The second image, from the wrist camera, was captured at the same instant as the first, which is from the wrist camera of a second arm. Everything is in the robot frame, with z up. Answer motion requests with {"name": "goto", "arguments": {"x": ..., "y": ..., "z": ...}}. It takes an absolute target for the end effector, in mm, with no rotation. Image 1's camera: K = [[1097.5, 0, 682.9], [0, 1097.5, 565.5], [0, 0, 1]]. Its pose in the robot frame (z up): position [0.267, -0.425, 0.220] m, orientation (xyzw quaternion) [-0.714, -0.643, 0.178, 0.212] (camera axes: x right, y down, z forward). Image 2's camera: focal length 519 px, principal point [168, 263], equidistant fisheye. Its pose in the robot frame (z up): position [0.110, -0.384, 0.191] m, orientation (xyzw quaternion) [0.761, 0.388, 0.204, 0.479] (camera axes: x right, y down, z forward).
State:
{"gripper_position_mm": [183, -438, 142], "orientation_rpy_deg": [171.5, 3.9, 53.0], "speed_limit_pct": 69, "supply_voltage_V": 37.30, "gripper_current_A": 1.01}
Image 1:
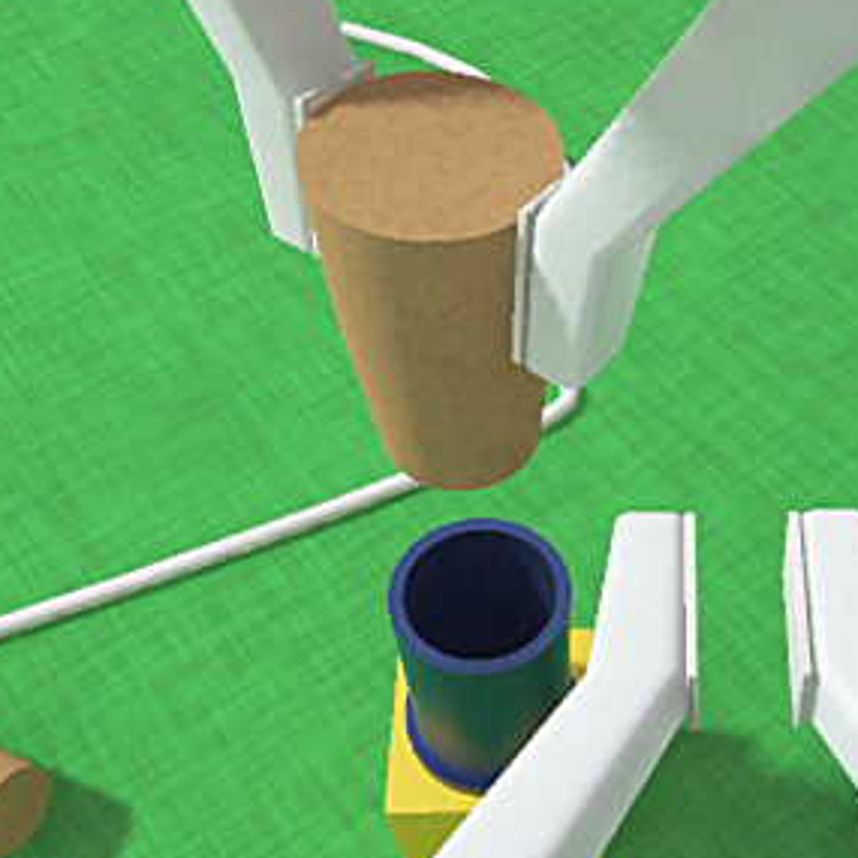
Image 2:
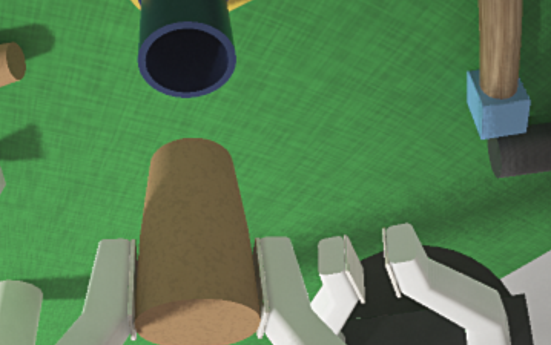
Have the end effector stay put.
{"name": "goto", "arguments": {"x": 183, "y": -438, "z": 142}}
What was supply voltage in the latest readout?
37.30 V
